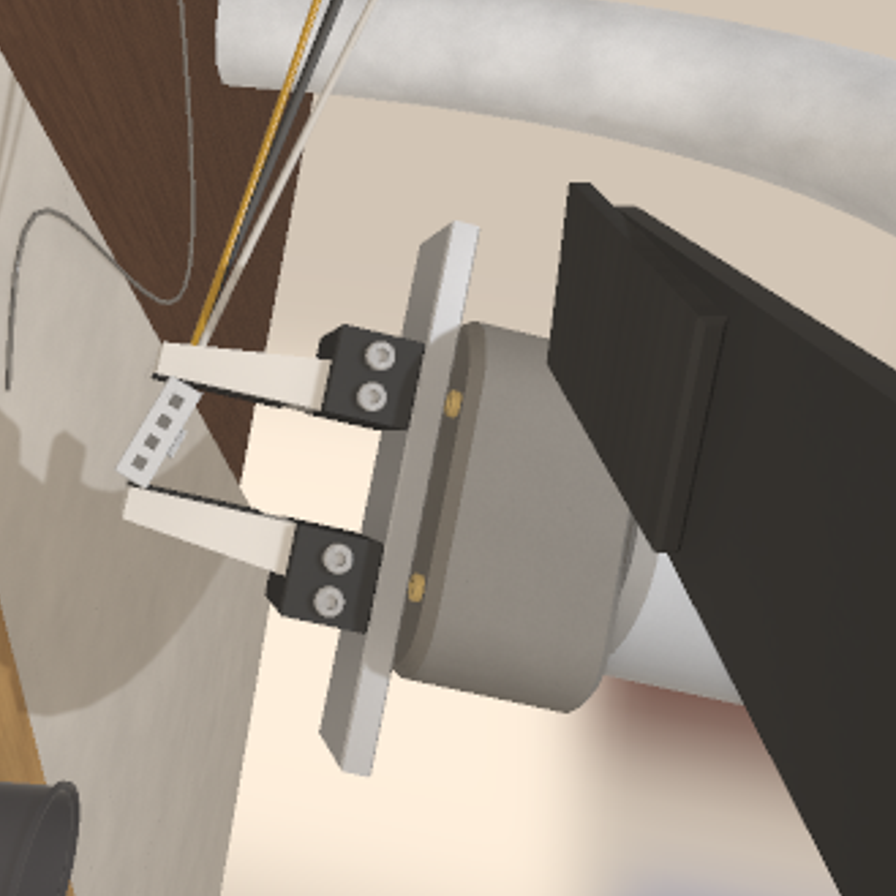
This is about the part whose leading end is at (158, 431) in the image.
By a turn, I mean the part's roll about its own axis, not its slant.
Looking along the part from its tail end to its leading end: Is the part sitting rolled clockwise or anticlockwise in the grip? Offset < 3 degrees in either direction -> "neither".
anticlockwise
